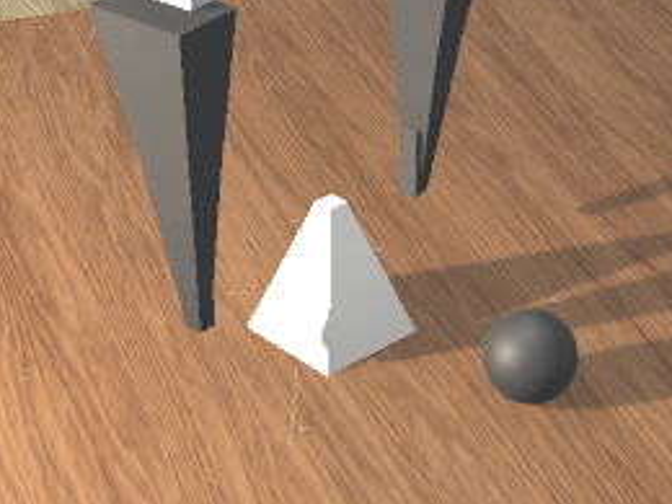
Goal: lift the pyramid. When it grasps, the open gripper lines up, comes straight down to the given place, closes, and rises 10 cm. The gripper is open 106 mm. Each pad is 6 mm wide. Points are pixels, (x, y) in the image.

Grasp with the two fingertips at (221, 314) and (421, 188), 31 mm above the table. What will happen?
It's held firmly, and lifts cleanly.
